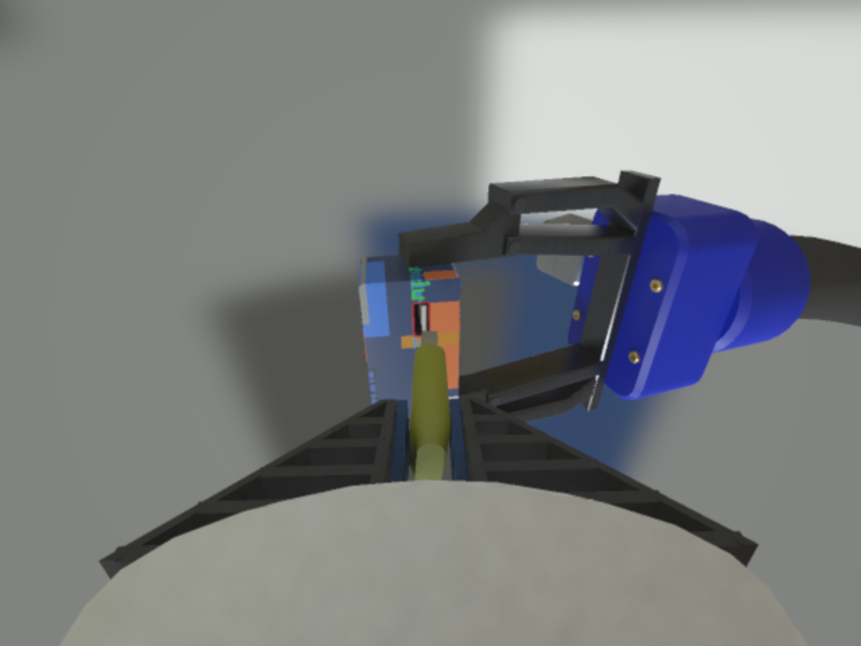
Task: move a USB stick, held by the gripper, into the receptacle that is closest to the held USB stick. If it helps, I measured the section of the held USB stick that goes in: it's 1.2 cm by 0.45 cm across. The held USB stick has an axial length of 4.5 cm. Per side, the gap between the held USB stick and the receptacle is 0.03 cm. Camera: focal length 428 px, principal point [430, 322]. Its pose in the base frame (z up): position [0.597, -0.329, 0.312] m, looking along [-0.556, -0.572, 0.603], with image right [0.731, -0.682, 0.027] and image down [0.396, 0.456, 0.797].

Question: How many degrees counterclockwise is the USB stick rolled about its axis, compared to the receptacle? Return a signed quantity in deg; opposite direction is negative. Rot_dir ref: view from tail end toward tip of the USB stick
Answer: -6

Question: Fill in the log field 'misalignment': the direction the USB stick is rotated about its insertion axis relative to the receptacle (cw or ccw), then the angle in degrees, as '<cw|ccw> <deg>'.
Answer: cw 6

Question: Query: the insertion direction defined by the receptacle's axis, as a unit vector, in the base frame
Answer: [-0.76, -0.64, 0.12]

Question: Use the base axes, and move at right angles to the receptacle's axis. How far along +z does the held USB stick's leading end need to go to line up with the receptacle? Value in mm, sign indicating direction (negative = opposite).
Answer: 3

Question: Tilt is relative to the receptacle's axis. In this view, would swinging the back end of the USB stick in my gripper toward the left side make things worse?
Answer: Yes

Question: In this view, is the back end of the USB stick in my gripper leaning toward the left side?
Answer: Yes

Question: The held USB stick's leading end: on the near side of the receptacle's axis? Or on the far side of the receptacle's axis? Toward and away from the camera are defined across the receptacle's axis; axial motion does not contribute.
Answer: near side

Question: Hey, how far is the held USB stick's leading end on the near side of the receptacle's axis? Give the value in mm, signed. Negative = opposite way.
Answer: 3

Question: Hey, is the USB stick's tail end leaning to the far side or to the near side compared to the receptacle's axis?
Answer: near side

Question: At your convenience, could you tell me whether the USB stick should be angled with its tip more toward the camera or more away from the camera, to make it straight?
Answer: Toward

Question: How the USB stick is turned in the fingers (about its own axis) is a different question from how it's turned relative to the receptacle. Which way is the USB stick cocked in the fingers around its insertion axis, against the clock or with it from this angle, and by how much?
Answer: With the clock, 6°
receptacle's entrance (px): [421, 319]
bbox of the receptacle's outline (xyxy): [413, 302, 429, 335]
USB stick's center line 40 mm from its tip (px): [429, 448]
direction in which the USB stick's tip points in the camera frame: [-0.01, -0.48, 0.88]
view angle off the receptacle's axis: 30 degrees
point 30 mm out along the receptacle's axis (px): [431, 372]
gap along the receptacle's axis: 22 mm
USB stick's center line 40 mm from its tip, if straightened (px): [448, 450]
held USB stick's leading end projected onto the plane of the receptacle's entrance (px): [421, 313]
